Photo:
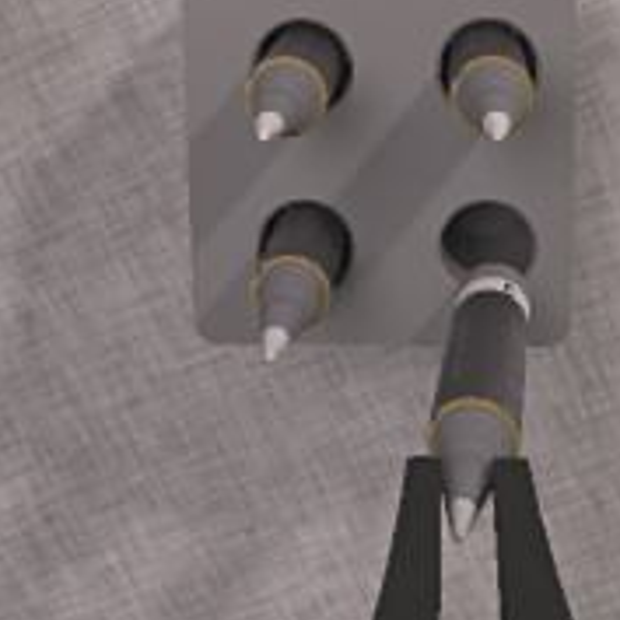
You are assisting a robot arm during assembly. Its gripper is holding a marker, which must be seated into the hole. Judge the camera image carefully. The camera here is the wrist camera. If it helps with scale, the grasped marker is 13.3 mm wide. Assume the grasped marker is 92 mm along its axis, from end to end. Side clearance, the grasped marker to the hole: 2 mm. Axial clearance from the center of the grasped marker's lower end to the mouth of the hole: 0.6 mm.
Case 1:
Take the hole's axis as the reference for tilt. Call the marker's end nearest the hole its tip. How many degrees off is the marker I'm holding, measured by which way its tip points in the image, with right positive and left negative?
4.5°

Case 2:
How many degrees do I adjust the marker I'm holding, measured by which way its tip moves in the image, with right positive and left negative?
-4.5°

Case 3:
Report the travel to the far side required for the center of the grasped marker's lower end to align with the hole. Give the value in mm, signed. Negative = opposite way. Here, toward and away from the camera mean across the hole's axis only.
-9

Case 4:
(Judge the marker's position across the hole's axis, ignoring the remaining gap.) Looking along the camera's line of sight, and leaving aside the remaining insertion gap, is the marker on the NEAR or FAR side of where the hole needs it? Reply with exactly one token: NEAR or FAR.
FAR
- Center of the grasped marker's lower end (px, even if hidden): [494, 296]
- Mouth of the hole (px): [486, 248]
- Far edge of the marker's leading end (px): [497, 326]
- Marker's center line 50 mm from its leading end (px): [478, 404]
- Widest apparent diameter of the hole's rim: 95 px
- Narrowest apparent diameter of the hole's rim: 90 px
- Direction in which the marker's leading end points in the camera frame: [0.12, -0.21, 0.97]
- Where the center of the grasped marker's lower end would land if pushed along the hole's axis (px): [494, 295]
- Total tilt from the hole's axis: 4.5°
